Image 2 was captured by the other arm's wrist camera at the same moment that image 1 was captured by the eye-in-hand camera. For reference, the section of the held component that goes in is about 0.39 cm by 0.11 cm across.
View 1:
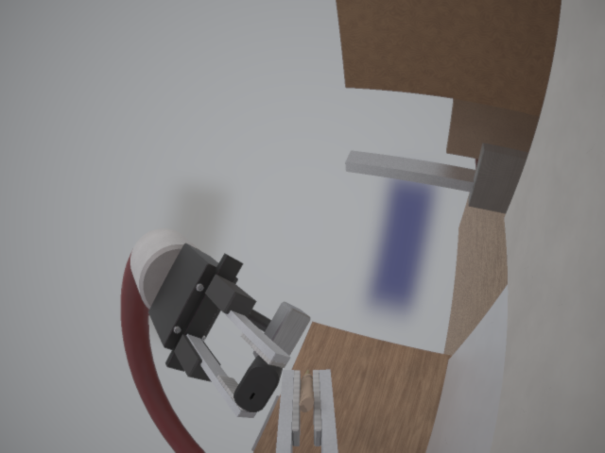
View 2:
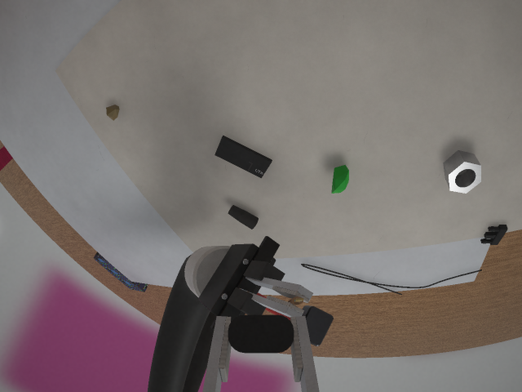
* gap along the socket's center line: 1.7 mm
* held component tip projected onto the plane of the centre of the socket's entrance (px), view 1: (306, 372)
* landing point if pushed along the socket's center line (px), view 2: (300, 299)
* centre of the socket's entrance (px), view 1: (252, 396)
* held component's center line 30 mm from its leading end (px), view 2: (293, 302)
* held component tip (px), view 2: (300, 299)

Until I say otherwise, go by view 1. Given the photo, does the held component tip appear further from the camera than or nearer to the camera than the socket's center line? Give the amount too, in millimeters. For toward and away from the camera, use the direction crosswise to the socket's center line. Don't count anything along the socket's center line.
nearer, 18.6 mm

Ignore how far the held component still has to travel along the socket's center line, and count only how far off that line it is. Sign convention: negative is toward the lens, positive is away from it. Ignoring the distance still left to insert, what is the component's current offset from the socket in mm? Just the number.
-18.6

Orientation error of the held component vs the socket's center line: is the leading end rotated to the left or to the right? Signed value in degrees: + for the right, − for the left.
0
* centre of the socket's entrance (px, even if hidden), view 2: (252, 330)
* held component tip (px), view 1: (306, 373)

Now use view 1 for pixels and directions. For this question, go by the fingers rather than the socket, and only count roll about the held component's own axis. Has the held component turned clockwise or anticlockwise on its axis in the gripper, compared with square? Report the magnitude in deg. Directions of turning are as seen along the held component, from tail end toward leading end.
Unclear from this view: probably between 41° clockwise and 12° clockwise. A closer look or another angle would help.
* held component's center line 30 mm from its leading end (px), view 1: (306, 397)

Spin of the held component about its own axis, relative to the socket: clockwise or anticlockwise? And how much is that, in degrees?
Hard to tell from this view: probably between 21° clockwise and 9° anticlockwise. A closer look or another angle would help.
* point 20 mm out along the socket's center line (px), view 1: (243, 413)
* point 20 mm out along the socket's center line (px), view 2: (253, 329)
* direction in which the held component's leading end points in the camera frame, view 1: [0.01, 0.18, 0.98]
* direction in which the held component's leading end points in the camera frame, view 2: [0.00, -0.45, -0.89]

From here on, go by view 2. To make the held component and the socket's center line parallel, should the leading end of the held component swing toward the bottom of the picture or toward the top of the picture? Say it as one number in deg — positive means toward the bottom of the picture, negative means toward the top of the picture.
0

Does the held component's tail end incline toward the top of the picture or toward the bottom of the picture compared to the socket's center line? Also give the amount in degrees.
0°
